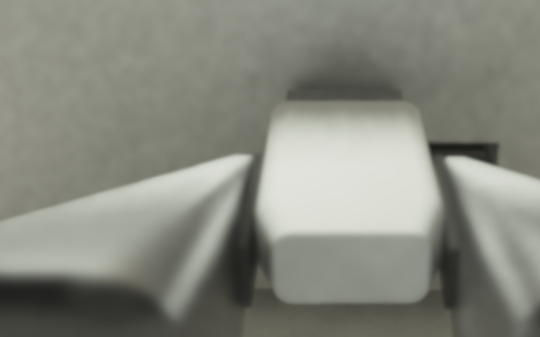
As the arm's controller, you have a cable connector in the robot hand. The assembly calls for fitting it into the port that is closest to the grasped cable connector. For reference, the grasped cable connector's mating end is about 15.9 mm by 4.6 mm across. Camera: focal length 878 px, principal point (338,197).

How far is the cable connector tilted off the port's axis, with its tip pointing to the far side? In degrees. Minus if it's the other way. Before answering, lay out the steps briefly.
If it were straight, the cable connector would be seen about 25° from end-on
It's seen about 21° from end-on
Its rear end leans 25 - 21 = 4° to the near side, so its tip points to the far side
=> +4
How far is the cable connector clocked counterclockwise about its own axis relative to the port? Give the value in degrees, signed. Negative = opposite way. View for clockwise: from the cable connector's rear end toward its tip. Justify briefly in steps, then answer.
Across its tip, its midline runs from (287,104) to (400,104)
Matched to the port, that would run from (287,104) to (400,104)
So it's rolled about 0°
=> 0
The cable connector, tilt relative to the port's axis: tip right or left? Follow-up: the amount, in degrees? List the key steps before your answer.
Tip at (344,104)
30 mm back along its center line: (348,201)
If it were straight, that would be at (342,218)
The difference has a component of 7.7 px right
At about 9.06 px/mm, that's 7.7 / 9.06 = 0.8 mm
Its rear end leans asin(0.8 / 30) = 2° that way, so its tip points left
=> left, 2°
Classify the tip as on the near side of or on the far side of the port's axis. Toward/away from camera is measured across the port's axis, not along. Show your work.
Tip at (344,104), port at (442,157)
Gap along the axis ≈ 1.3 mm
Pushed straight in, it lands at (344,100)
Its miss has a component of 67.0 px to the near side
Scale that way ≈ 6.22 px/mm
Offset = 67.0 / 6.22 = 10.8 mm
=> near side
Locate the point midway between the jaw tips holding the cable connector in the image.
(348,181)
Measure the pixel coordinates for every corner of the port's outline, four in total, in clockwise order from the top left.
(387,142), (498,143), (495,172), (386,171)
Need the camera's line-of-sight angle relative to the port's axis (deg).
29°
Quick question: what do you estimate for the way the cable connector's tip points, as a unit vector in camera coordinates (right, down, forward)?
[-0.01, -0.45, 0.89]
